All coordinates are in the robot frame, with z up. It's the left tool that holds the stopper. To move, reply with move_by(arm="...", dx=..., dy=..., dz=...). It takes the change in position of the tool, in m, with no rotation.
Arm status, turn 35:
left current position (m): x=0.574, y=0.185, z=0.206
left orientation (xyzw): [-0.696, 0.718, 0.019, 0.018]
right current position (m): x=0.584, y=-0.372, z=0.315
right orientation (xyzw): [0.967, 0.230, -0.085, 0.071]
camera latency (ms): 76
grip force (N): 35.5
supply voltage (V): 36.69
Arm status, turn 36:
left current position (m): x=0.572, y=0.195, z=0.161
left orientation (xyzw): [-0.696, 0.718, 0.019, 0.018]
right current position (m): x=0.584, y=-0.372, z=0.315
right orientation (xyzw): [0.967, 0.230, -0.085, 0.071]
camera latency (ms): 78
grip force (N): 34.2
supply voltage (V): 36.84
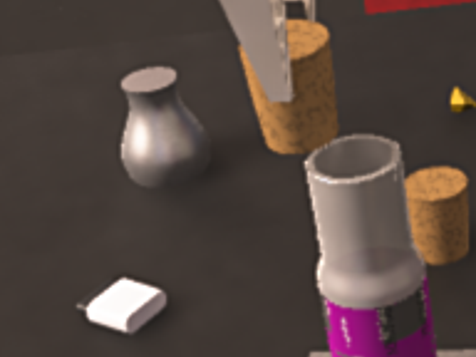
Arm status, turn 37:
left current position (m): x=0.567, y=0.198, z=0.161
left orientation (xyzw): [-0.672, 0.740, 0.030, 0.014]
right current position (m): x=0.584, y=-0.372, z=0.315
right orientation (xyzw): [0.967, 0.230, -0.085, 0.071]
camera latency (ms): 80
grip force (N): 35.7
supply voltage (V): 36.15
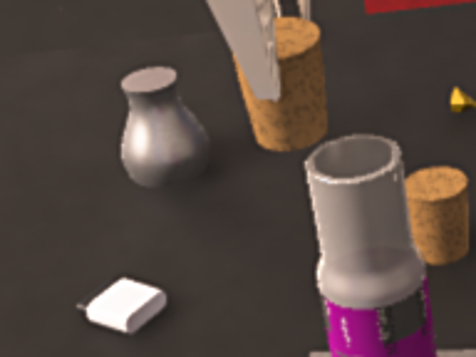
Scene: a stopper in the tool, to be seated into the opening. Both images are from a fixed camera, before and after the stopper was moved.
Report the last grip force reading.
35.7 N
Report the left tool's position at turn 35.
x=0.574, y=0.185, z=0.206
